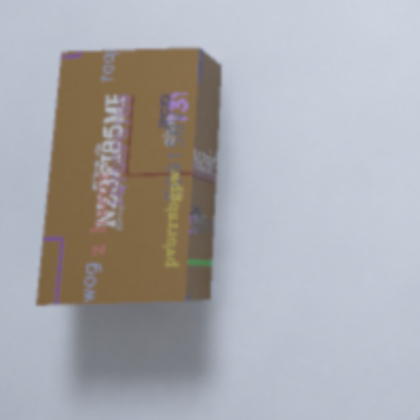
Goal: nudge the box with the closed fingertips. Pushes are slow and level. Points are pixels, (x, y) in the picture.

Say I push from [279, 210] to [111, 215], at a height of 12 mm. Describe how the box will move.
It slides, and turns clockwise by about 40° (seen from above).

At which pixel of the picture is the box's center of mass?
[136, 176]

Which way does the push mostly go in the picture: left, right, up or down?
left
